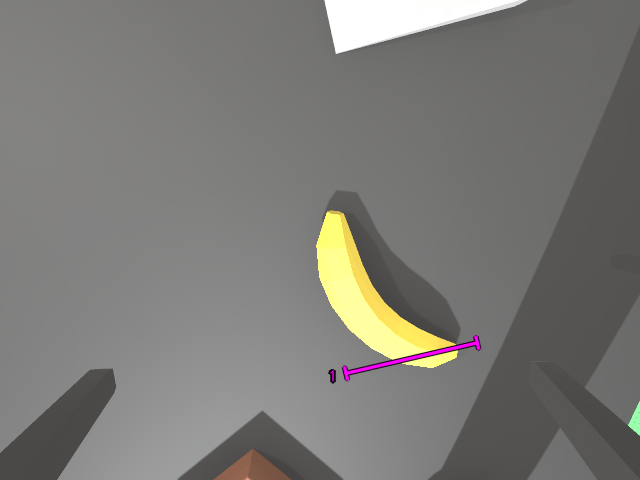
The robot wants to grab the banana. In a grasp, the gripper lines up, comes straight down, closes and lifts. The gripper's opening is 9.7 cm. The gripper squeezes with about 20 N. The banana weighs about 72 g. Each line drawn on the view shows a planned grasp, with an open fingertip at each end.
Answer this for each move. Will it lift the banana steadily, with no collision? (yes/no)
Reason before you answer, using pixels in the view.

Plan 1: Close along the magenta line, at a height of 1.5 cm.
Open fingertips: (346, 373) and (477, 342)
Way in: clear.
The fingers overlap it by 1.0 cm from their tips.
They meet a corner or a slope.
That's too steep for friction to hold.
Answer: no
